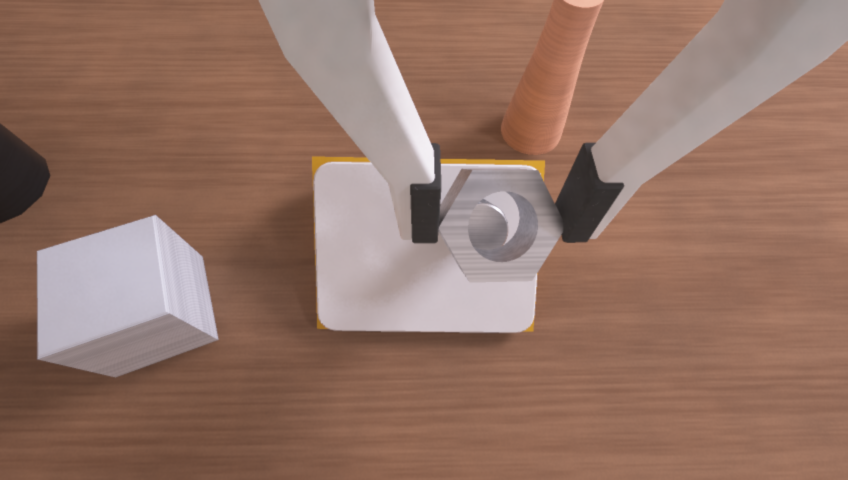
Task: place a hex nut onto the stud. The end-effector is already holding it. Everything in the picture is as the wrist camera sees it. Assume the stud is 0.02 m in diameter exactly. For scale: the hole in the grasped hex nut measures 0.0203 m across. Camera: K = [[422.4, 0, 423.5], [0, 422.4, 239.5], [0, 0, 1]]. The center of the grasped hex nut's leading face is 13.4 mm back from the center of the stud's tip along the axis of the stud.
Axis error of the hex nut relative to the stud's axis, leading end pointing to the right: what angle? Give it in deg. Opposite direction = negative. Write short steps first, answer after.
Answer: Leading end at [488, 218]
10 mm back along its center line: [496, 223]
If it were straight, that would be at [493, 223]
The difference has a component of 2.9 px to the right
At about 3.34 px/mm, that's 2.9 / 3.34 = 0.9 mm
Its tail end leans asin(0.9 / 10) = 5° that way, so its leading end points to the left
=> -5
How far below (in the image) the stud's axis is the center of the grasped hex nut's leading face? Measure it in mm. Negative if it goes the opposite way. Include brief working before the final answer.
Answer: Leading end at [488, 218], stud at [482, 230]
Gap along the axis ≈ 13.4 mm
Pushed straight on, it lands at [482, 213]
Its miss has a component of 16.9 px toward the top of the picture
Scale that way ≈ 2.79 px/mm
Offset = 16.9 / 2.79 = 6.1 mm
=> -6.1
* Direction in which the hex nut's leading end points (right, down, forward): [-0.10, -0.19, 0.98]
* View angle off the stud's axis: 13 deg
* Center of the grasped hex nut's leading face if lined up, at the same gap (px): [487, 237]
